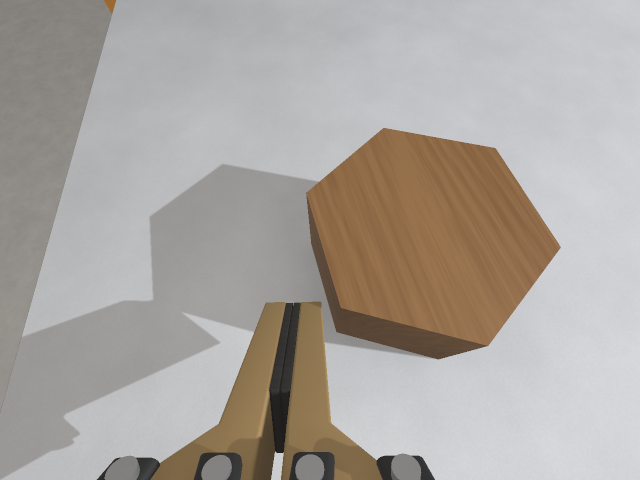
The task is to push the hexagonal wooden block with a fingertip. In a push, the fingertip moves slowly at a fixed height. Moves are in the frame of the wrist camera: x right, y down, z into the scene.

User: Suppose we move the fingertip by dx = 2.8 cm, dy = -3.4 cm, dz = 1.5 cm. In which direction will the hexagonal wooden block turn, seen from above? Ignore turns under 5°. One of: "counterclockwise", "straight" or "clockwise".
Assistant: clockwise
